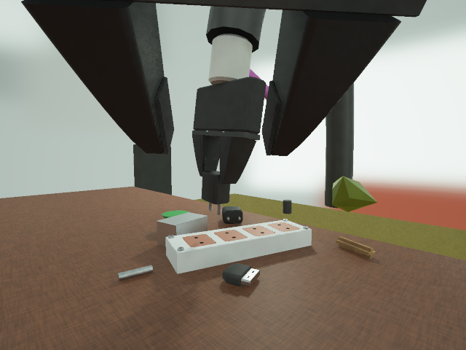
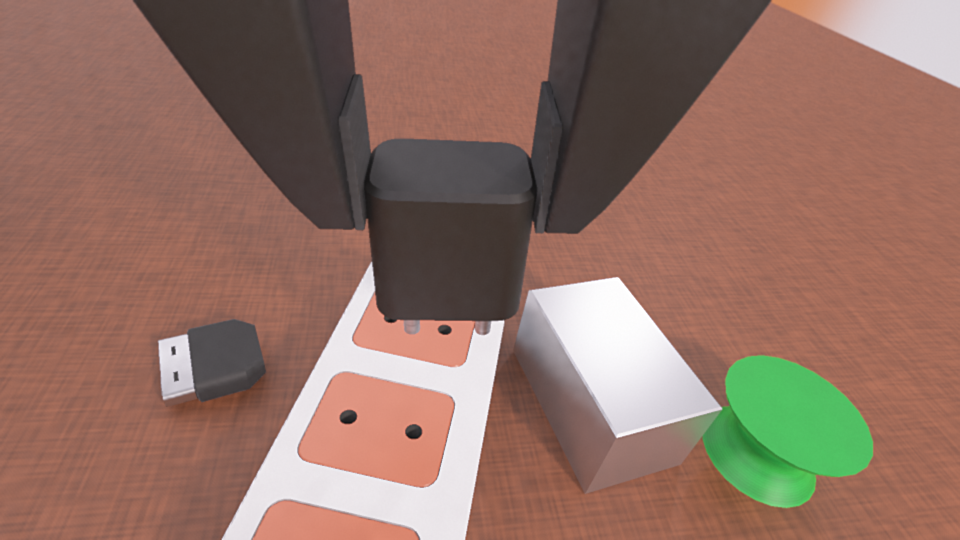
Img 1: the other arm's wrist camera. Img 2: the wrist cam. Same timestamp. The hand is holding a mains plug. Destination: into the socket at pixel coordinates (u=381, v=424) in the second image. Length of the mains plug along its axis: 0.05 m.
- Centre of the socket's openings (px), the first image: (230, 235)
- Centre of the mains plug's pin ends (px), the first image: (214, 212)
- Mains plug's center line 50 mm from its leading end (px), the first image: (216, 172)
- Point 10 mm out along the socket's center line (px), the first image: (230, 227)
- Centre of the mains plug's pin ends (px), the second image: (447, 330)
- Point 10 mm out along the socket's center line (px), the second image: (381, 403)
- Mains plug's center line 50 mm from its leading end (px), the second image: (451, 166)
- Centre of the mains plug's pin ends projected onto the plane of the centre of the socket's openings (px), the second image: (439, 390)
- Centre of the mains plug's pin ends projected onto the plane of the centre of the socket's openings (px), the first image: (214, 233)
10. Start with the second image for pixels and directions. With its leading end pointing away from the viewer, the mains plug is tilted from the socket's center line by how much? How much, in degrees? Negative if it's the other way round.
1.0
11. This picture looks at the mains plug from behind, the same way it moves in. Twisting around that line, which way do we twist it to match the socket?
Clockwise.
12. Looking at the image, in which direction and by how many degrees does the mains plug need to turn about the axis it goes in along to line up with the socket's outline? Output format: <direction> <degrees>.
clockwise 11.7
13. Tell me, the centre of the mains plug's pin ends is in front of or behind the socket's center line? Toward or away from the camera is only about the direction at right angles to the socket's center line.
Behind
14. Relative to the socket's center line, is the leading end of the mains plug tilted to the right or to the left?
Right
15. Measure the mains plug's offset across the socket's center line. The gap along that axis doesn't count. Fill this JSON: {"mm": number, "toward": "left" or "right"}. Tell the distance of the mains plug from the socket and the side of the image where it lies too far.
{"mm": 16, "toward": "right"}
